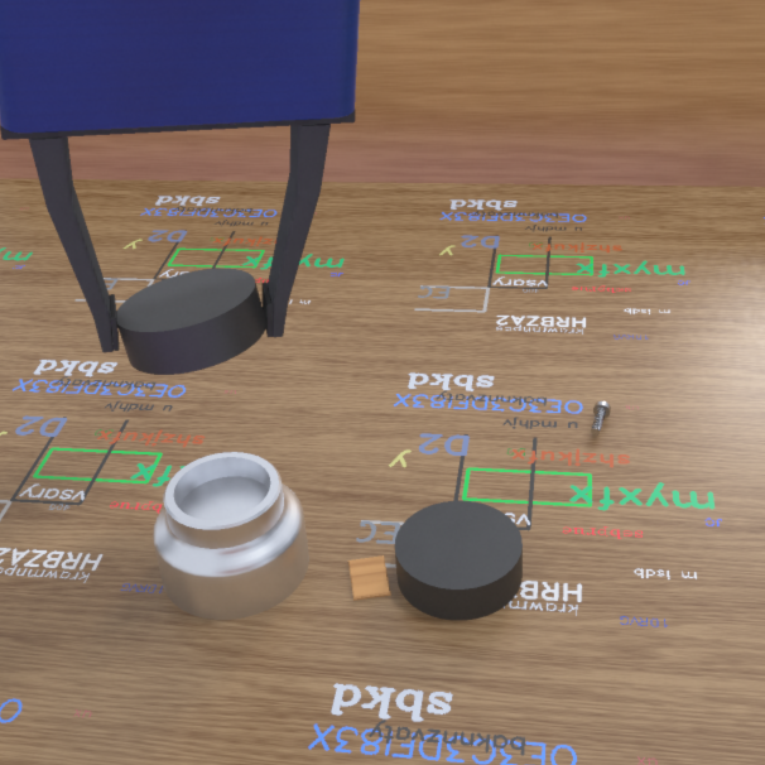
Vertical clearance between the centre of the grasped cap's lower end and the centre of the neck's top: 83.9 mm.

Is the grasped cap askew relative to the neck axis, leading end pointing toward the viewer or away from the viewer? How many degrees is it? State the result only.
Toward, 8°
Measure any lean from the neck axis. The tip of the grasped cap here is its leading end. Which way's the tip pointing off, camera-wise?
Toward the camera.
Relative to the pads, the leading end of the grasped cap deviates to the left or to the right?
Right
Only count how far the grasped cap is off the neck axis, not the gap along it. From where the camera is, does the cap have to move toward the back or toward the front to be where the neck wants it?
back
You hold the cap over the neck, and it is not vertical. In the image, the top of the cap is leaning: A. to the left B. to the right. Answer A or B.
A
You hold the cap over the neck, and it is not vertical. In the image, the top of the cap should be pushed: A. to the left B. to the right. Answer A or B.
B
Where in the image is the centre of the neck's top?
(222, 487)
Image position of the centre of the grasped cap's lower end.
(198, 340)
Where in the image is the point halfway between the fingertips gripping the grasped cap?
(192, 332)
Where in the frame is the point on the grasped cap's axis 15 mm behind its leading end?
(188, 308)
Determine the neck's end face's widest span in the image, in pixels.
115 px
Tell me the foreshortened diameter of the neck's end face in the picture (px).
71 px
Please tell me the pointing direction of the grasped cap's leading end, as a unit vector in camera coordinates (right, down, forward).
[0.19, 0.89, 0.41]
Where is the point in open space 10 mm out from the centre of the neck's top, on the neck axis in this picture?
(219, 470)
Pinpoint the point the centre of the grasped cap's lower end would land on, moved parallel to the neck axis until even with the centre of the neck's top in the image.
(224, 493)
